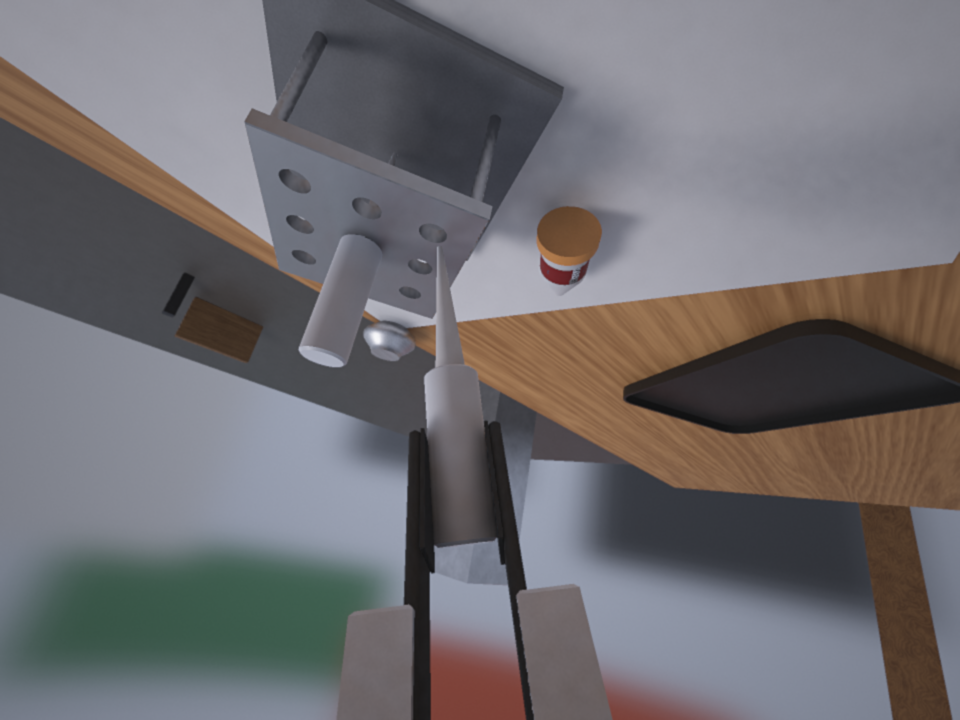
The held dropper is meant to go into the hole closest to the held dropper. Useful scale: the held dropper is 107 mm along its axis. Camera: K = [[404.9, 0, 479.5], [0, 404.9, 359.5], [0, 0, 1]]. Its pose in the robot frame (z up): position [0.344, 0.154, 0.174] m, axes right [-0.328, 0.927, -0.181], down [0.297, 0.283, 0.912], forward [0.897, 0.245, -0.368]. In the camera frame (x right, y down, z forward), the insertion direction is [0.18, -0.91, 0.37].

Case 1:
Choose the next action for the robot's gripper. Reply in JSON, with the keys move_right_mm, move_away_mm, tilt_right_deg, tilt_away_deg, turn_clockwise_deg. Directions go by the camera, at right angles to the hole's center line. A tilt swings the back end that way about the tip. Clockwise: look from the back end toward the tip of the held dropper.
{"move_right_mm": -3.9, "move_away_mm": -3.7, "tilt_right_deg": -15, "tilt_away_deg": 8, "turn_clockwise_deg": 0}

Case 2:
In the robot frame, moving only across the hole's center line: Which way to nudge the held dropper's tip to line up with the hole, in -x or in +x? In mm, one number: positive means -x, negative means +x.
3.4

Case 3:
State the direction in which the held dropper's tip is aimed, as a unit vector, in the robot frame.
[0.15, -0.25, -0.96]

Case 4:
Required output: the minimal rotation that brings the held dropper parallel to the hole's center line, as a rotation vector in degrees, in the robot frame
[15, 9, 0]

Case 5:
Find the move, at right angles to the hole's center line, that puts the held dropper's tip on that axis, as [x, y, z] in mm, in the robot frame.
[-3.4, -4.2, 0.0]
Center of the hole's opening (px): (433, 233)
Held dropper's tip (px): (439, 247)
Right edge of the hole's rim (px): (446, 238)
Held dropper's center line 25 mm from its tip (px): (444, 300)
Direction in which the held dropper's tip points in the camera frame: [-0.11, -0.90, 0.43]
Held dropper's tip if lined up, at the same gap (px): (431, 239)
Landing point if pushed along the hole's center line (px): (441, 242)
